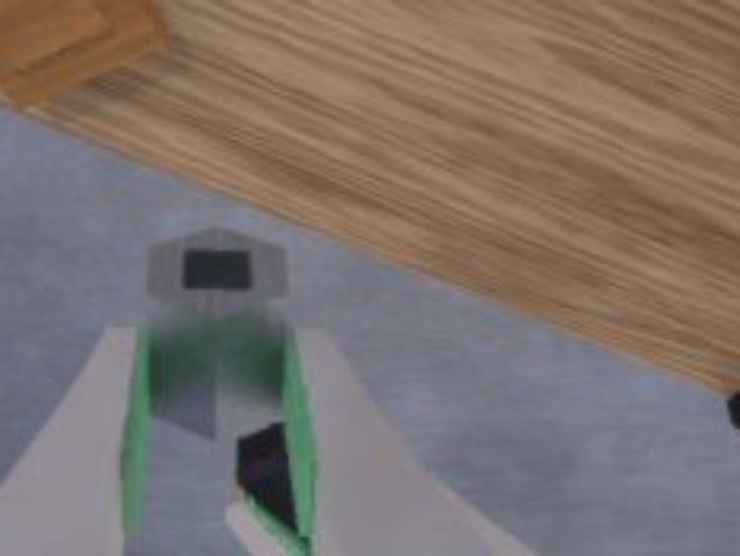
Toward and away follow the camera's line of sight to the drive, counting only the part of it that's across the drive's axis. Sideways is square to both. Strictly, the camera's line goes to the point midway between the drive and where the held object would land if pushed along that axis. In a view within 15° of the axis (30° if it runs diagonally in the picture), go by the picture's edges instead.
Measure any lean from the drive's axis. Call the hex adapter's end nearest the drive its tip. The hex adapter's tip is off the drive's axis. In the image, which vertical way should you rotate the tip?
Up
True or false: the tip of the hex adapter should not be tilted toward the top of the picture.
False
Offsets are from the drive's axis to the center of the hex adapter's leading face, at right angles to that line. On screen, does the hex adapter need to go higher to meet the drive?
No
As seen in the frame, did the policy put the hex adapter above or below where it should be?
Above
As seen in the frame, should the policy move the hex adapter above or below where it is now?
Below
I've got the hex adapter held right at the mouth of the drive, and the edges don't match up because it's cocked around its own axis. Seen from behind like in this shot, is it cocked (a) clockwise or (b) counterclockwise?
b
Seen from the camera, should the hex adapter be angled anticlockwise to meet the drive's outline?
No
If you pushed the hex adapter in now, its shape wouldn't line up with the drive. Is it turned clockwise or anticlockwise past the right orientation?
It's turned anticlockwise past it.
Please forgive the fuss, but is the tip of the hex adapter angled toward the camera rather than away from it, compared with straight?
No
